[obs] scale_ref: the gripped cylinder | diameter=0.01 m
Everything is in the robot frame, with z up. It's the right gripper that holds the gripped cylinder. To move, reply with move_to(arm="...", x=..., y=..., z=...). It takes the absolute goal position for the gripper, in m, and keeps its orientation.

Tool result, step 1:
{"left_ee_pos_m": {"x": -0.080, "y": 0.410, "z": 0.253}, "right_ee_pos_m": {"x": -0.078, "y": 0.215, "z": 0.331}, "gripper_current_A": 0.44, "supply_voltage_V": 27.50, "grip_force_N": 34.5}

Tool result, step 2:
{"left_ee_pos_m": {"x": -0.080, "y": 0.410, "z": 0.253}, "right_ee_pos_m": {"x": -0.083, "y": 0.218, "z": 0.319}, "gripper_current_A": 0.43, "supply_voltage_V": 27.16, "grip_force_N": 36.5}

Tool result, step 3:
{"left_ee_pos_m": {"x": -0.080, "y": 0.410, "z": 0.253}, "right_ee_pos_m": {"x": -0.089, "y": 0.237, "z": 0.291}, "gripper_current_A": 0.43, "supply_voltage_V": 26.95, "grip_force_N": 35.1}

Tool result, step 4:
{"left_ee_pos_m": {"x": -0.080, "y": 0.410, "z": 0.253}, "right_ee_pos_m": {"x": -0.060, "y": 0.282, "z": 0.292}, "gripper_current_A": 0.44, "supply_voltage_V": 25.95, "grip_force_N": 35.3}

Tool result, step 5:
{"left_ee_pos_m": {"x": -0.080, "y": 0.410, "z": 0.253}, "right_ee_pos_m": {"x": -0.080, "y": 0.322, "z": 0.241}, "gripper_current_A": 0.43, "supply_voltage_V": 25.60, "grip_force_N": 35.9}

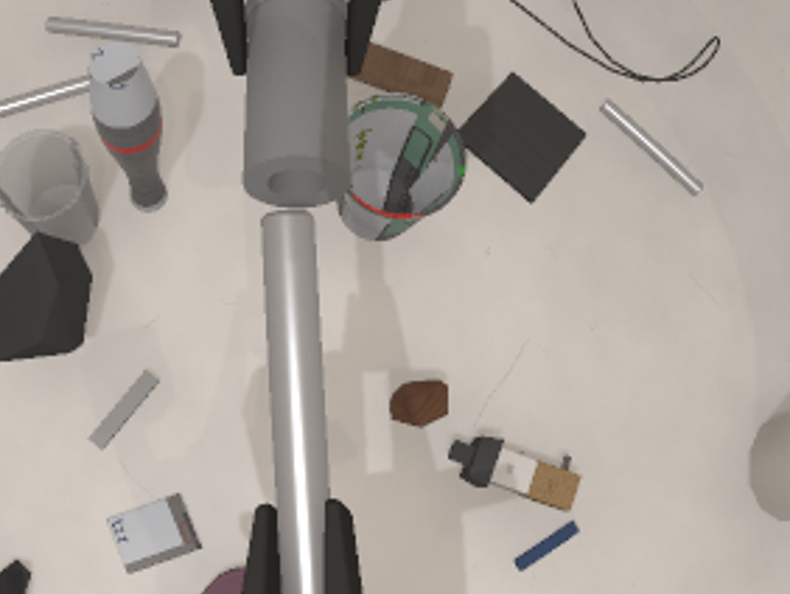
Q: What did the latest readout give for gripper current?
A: 0.43 A
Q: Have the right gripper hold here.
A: move_to(arm="right", x=-0.080, y=0.322, z=0.241)
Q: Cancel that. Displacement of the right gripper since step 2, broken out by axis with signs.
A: {"x": 0.003, "y": 0.104, "z": -0.078}
